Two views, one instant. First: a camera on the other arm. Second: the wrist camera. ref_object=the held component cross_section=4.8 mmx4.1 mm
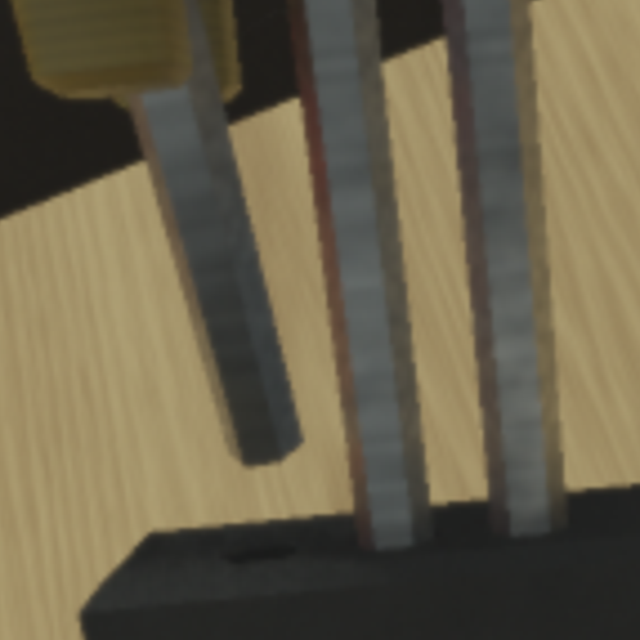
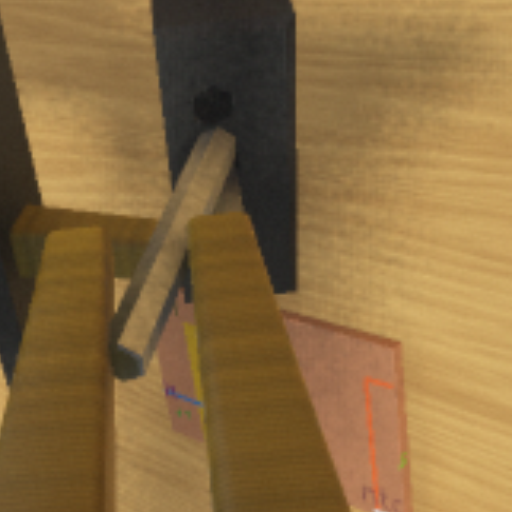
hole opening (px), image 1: (264, 550)
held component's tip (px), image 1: (267, 451)
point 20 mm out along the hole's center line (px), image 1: (209, 209)
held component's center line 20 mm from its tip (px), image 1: (176, 104)
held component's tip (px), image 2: (218, 143)
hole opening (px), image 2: (214, 107)
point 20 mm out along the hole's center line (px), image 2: (228, 206)
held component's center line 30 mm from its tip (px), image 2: (146, 306)
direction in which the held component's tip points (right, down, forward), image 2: [0.26, -0.63, 0.73]
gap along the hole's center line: 6.1 mm
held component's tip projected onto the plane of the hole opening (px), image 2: (214, 116)
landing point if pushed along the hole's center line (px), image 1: (282, 548)
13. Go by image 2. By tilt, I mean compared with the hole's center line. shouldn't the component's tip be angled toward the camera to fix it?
yes
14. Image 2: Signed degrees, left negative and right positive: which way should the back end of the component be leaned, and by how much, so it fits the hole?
+17°
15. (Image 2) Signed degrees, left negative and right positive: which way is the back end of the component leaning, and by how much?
-17°
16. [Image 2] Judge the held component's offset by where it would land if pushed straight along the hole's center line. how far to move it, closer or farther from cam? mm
closer, 1.1 mm
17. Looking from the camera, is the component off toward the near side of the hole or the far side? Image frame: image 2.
Far side
